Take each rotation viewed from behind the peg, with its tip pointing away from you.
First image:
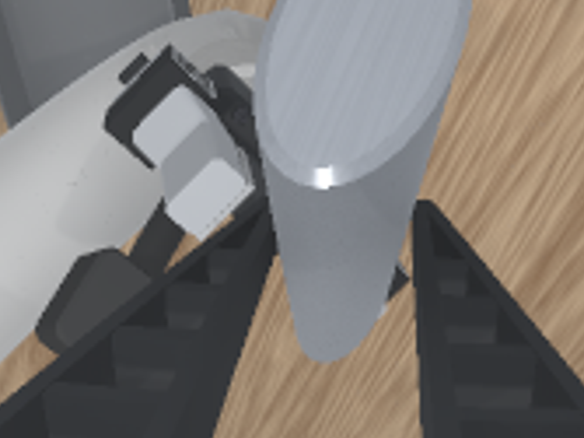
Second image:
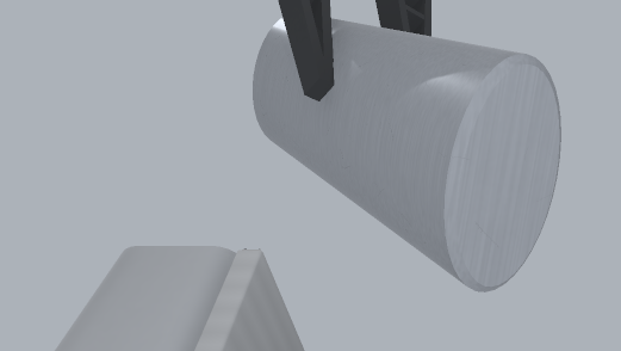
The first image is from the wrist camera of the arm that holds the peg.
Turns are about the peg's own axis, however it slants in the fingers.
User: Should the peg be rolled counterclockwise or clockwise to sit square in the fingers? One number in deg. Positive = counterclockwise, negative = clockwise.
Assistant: 17
